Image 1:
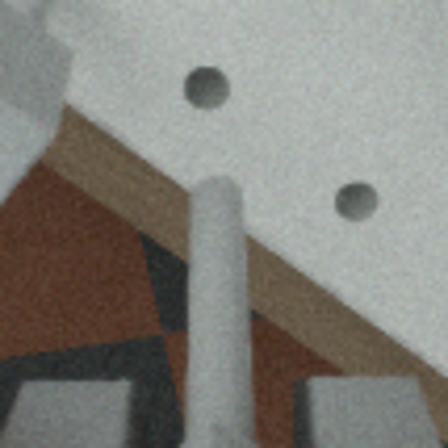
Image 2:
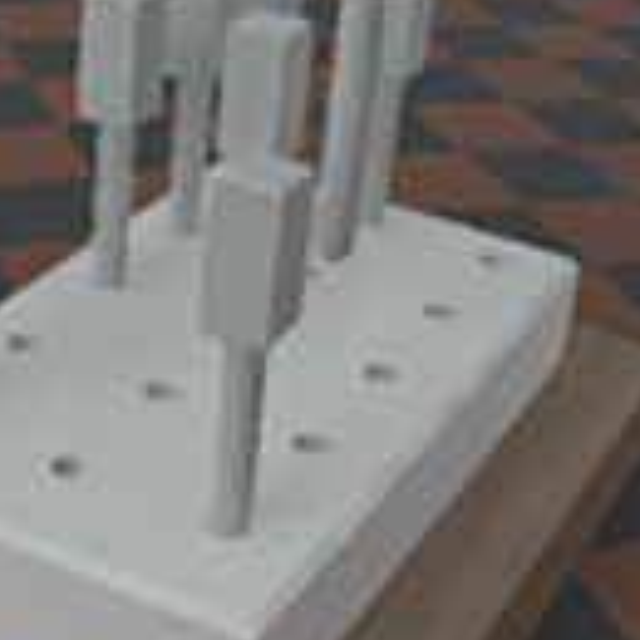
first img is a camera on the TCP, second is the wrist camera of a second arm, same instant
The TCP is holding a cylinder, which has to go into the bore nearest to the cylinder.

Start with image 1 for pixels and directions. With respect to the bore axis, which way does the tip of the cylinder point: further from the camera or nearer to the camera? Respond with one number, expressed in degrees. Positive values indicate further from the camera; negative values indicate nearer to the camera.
0

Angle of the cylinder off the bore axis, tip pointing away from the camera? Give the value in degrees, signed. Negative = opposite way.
0

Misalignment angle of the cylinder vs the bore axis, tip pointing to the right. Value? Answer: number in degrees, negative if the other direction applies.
0
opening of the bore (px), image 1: [206, 88]
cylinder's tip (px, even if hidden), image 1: [217, 194]
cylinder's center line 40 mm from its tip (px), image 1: [219, 404]
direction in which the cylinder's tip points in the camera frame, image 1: [-0.05, -0.55, 0.83]
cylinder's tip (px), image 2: [332, 256]
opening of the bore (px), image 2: [311, 443]
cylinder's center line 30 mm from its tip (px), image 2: [358, 48]
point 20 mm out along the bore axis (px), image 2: [327, 322]
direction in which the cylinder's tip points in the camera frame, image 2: [-0.11, 0.83, 0.55]
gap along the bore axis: 29 mm
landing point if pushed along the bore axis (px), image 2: [309, 438]
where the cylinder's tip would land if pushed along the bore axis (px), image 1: [218, 88]
